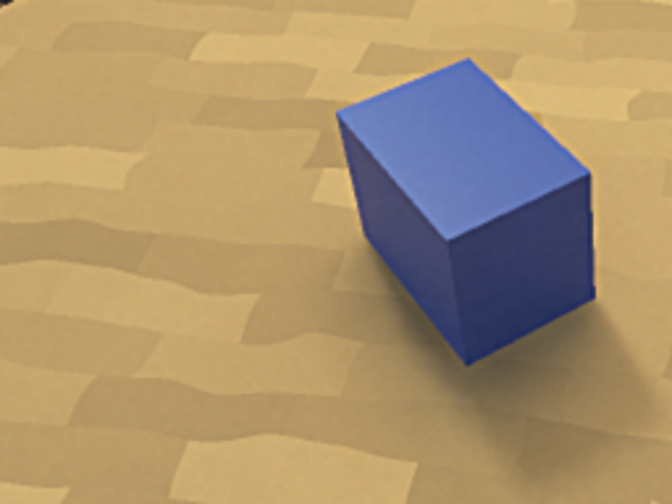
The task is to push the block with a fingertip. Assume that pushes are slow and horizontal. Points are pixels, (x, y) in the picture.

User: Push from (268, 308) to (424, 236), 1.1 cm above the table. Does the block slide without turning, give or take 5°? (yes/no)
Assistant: yes
